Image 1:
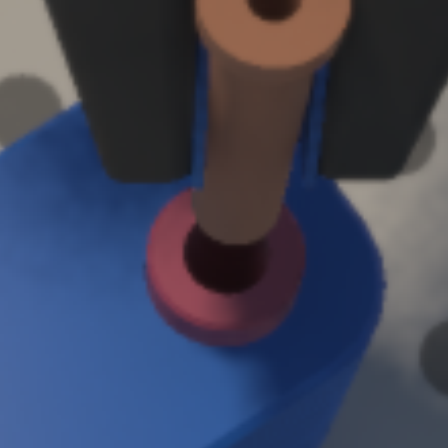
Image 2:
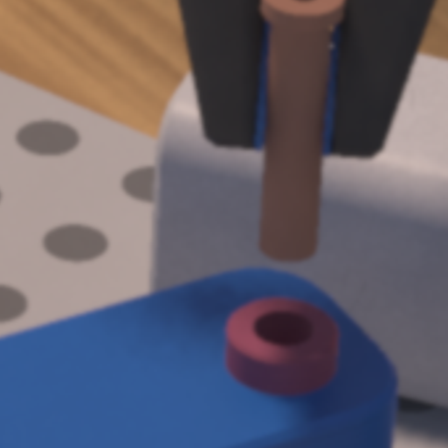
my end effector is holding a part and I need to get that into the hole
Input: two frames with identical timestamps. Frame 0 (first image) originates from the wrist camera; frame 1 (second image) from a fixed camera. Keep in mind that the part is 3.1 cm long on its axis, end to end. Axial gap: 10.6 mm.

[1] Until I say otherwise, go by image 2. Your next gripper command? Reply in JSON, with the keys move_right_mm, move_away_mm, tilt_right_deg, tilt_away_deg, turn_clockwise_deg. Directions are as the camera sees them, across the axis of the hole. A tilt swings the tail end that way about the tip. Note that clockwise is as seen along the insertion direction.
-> {"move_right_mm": 0.0, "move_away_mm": 0.0, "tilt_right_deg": 0, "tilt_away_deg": 0, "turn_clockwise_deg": 0}

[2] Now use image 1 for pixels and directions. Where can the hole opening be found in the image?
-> (226, 252)

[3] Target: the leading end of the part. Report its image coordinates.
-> (236, 202)

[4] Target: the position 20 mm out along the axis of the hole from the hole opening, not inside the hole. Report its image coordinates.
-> (246, 150)

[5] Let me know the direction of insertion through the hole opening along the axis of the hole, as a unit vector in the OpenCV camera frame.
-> [0.00, 0.18, 0.98]

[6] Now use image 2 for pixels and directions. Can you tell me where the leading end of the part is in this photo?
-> (288, 246)

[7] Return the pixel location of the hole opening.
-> (283, 328)

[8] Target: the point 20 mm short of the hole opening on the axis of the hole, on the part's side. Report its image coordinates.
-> (293, 171)

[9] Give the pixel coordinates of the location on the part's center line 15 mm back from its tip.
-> (295, 125)

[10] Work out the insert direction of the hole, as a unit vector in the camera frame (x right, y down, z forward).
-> [-0.06, 0.79, 0.61]

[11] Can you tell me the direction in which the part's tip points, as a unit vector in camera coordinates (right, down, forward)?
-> [-0.06, 0.79, 0.61]

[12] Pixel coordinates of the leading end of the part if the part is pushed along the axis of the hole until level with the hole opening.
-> (282, 328)

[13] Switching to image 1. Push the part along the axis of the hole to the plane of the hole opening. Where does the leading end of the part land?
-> (226, 253)
